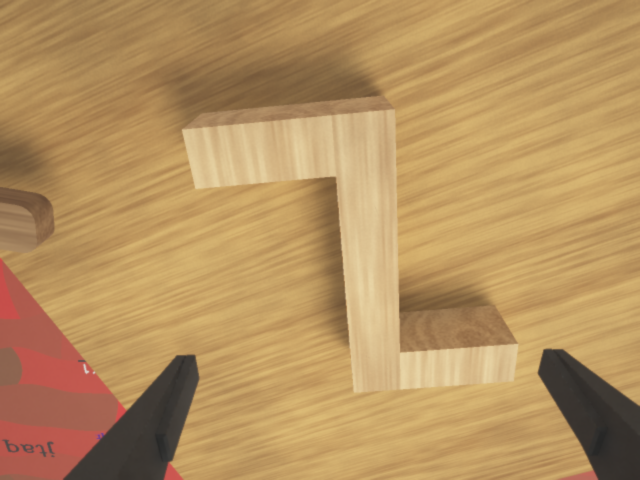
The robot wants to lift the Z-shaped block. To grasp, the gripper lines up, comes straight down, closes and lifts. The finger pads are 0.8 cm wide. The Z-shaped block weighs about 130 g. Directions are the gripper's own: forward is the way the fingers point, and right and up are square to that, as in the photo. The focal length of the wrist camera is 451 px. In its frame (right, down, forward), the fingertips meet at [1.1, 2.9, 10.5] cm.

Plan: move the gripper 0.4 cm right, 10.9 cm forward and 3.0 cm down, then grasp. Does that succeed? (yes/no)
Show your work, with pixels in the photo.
Open fingertips: [270, 256] and [435, 253]
Their height above the table: 2.1 cm
Way in: clear.
The fingers overlap it by 1.2 cm from their tips.
Width at the pads: 2.5 cm
Once gripped, the pads press on it head-on.
Weight: about 130 g
Center of mass: [367, 255], 0.3 cm horizontally from the middle of where it's gripped
The pads can hold that.
Answer: yes
